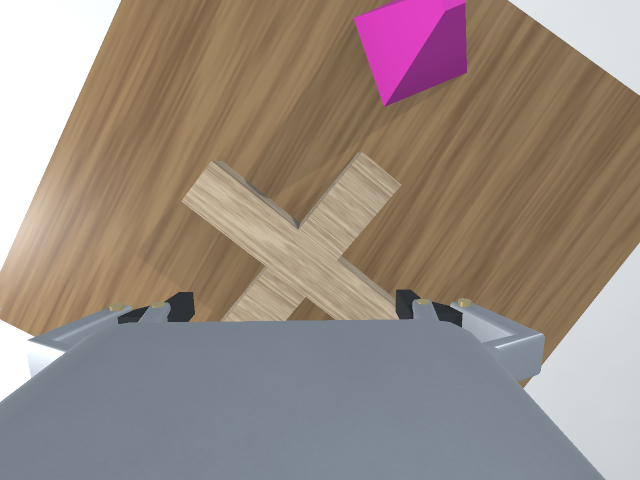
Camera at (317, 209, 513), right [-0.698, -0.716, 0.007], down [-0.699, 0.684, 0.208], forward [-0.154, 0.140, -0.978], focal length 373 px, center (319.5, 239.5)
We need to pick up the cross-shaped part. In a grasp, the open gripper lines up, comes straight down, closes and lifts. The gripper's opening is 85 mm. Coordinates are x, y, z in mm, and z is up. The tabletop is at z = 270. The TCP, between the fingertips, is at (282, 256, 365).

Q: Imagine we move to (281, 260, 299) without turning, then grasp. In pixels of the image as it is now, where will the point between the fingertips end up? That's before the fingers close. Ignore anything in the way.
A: (297, 266)

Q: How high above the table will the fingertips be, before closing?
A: 29 mm

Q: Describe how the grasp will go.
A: The fingers miss it, and close on air.

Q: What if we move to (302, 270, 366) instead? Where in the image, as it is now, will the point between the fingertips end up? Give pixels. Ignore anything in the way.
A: (236, 293)

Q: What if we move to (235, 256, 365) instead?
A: (370, 373)
